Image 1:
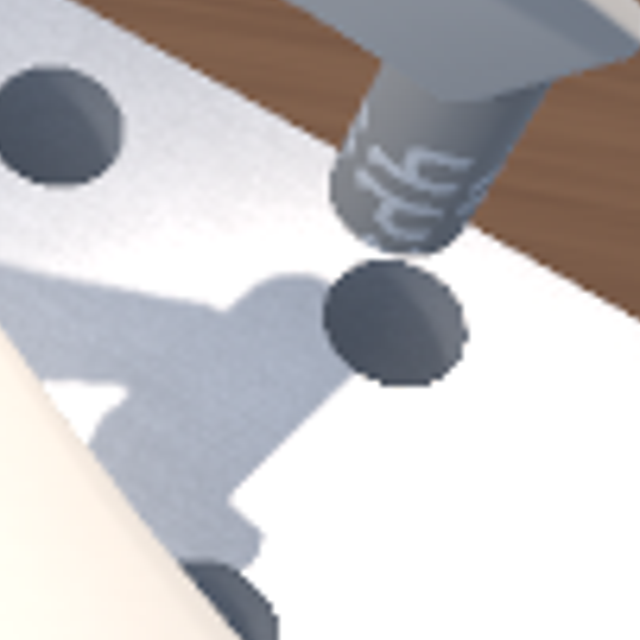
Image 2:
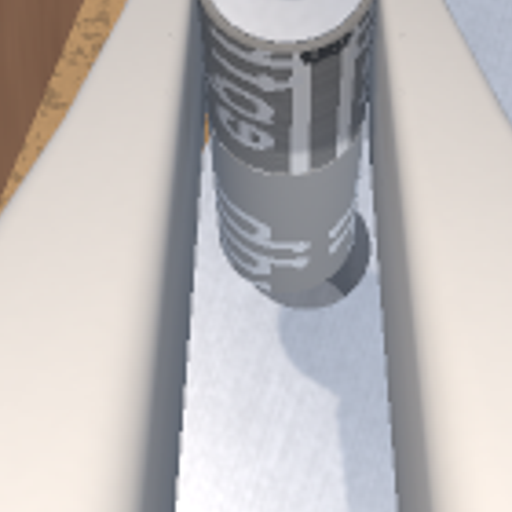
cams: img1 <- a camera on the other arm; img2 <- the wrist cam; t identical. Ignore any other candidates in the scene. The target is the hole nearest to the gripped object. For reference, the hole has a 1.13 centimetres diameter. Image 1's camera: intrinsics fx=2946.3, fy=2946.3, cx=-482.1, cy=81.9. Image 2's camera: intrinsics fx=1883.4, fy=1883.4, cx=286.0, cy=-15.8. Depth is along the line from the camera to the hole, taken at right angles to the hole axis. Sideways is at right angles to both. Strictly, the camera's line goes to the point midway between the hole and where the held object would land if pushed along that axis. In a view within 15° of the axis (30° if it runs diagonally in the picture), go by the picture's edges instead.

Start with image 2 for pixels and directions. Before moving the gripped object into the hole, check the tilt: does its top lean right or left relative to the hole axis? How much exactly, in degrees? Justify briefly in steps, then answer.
Lower end at (286, 228)
30 mm back along its center line: (286, 68)
If it were straight, that would be at (297, 69)
The difference has a component of 10.6 px left
At about 15.8 px/mm, that's 10.6 / 15.8 = 0.7 mm
Its top leans asin(0.7 / 30) = 1° that way, so its lower end points right
=> left, 1°
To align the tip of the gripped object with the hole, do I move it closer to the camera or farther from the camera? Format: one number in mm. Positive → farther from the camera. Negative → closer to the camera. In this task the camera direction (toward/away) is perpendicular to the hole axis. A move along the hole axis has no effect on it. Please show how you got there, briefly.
Image 2: lower end at (286, 228), hole at (305, 246)
Image 1: lower end at (398, 197), hole at (395, 323)
Let g be the gap along the axis, d the offset away from image 2's camera, and s the offset to the right in image 2
s ≈ -1.7 mm
In image 2 it looks 1.2 mm out along the axis: 0.33 g + 0.94 d + 0.01 s = 1.2
In image 1 it looks 8.2 mm out along the axis: 0.48 g + 0.2 d - 0.85 s = 8.2
Solving: g = 15.9 mm, d = -4.3 mm
=> 4.3
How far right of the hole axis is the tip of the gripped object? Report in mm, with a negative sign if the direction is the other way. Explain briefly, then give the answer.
Lower end at (286, 228), hole at (305, 246)
Gap along the axis ≈ 15.8 mm
Pushed straight in, it lands at (282, 291)
Its miss has a component of 19.4 px left
Scale that way ≈ 11.7 px/mm
Offset = 19.4 / 11.7 = 1.7 mm
=> -1.7
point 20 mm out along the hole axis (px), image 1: (464, 208)
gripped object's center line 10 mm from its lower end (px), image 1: (434, 131)
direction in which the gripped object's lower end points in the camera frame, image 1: [0.00, 0.51, 0.86]
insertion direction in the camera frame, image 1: [0.01, 0.49, 0.87]
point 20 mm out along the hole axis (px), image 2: (313, 160)
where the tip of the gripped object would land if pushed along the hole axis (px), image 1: (347, 287)
